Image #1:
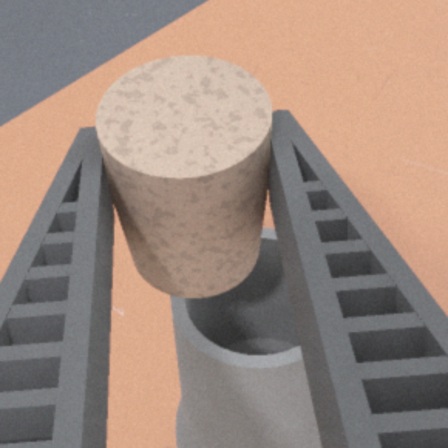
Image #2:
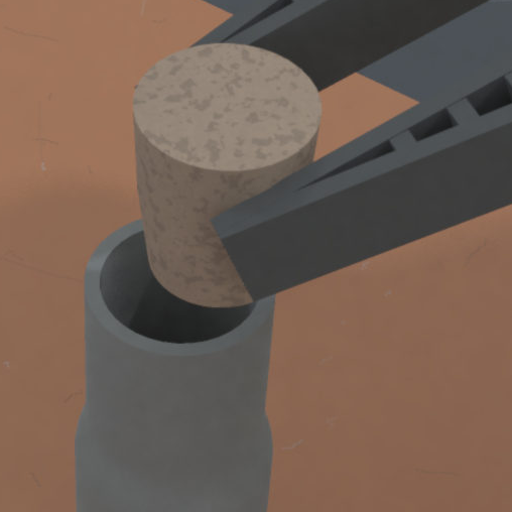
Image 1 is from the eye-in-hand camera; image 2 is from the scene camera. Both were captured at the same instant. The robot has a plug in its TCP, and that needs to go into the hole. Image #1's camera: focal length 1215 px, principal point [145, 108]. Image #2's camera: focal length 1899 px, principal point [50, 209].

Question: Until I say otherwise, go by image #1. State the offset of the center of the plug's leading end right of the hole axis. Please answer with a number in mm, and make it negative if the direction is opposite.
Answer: -10.0
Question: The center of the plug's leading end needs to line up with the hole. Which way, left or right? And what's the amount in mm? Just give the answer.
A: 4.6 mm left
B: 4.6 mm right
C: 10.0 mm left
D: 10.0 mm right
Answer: D
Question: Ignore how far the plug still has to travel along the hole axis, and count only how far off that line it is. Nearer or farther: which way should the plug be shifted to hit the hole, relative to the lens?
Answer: Farther
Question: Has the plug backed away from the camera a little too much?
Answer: No
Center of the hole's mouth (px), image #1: [257, 294]
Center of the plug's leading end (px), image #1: [195, 247]
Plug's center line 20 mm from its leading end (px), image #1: [187, 162]
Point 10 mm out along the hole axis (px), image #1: [256, 257]
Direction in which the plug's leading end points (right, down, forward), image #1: [0.09, 0.72, 0.68]
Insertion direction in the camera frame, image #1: [0.09, 0.72, 0.68]
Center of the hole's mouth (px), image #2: [179, 282]
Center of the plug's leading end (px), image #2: [218, 255]
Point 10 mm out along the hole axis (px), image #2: [181, 238]
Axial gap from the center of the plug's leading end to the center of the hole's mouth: 15.8 mm
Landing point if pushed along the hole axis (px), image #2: [213, 324]
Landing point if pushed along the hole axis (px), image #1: [200, 306]
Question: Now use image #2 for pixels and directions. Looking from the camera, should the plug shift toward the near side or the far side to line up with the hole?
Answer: Far side
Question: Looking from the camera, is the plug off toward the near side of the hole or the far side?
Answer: Near side
